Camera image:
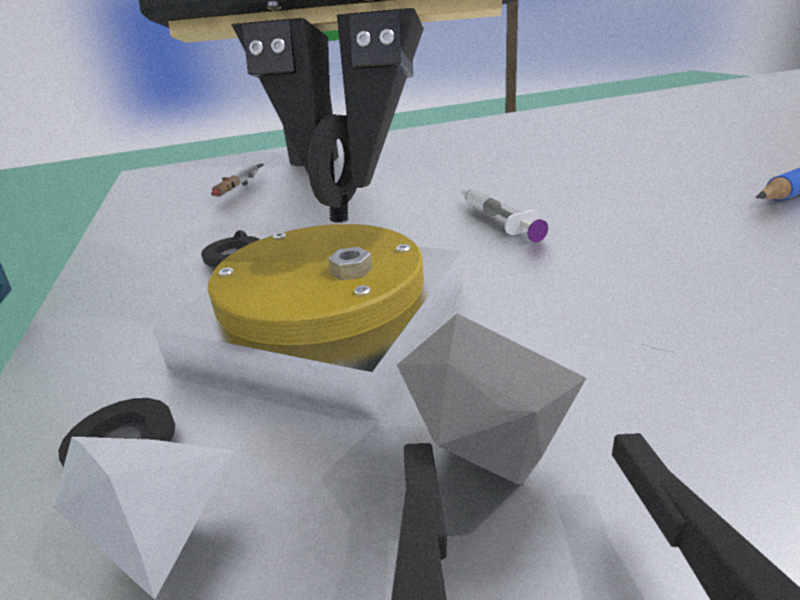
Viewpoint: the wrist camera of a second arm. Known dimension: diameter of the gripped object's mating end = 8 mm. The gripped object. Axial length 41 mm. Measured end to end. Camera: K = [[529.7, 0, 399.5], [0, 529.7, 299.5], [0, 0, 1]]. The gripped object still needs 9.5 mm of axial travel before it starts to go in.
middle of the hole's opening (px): [349, 255]
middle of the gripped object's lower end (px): [339, 220]
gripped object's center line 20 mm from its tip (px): [337, 170]
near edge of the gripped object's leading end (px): [339, 223]
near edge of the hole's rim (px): [350, 259]
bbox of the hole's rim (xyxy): [338, 250, 360, 259]
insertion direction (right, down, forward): [0.08, 0.87, 0.49]
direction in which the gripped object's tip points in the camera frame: [-0.02, 0.89, 0.45]
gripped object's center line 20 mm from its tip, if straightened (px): [332, 171]
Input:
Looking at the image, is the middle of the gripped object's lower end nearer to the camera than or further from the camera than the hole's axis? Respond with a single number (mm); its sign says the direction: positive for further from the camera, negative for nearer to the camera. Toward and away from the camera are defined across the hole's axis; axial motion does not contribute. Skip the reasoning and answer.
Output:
+14.5
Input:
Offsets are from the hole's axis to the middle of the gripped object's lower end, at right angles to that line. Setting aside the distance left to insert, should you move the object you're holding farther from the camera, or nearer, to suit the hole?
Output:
Nearer
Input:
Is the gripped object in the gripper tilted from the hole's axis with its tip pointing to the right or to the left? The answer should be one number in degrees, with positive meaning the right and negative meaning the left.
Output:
-6.0
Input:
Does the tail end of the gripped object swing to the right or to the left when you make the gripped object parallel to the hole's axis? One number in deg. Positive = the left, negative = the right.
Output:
+6.0
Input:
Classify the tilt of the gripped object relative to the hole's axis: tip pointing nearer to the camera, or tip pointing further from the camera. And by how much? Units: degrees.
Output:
1.6° nearer
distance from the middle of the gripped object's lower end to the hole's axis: 14.7 mm
